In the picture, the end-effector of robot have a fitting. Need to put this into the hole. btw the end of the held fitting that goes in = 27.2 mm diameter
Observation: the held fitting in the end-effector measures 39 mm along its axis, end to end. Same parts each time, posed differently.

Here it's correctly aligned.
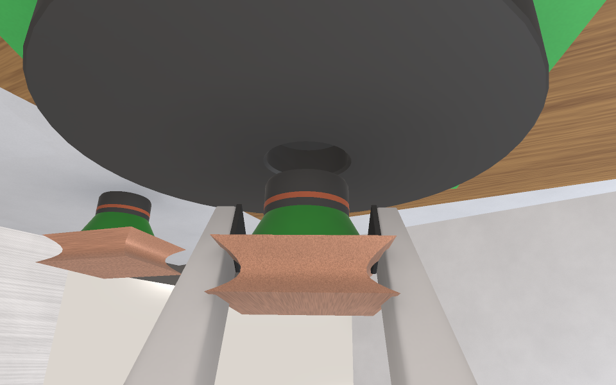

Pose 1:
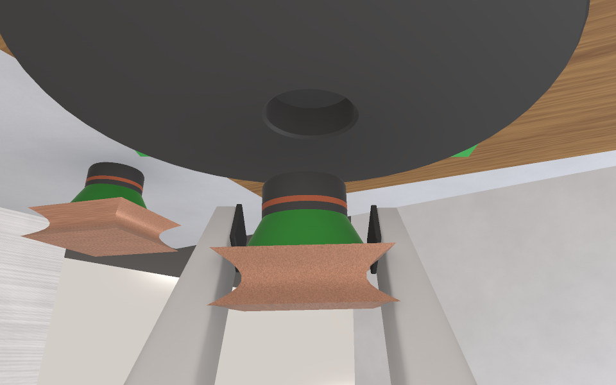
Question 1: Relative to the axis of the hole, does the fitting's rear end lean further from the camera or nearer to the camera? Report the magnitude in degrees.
3 deg further

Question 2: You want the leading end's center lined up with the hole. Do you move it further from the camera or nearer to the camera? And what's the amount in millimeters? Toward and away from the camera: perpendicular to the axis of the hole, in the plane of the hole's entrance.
15.6 mm nearer

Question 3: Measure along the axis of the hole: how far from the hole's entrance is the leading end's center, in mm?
16.1 mm

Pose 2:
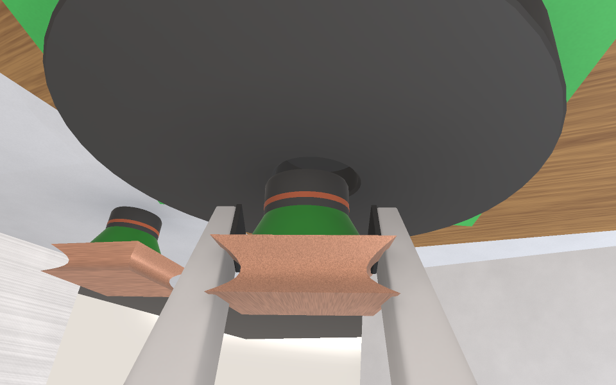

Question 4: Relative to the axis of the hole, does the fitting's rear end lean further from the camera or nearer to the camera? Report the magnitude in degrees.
6 deg further

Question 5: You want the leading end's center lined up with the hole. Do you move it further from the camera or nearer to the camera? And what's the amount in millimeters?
0.2 mm nearer

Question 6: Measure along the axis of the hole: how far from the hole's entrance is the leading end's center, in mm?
1.9 mm

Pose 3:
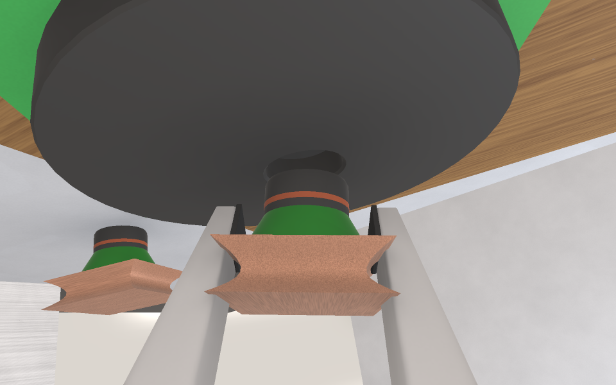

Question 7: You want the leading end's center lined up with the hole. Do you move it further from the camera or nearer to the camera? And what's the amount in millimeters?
7.2 mm further

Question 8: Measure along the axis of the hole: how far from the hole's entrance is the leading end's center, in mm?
8.9 mm
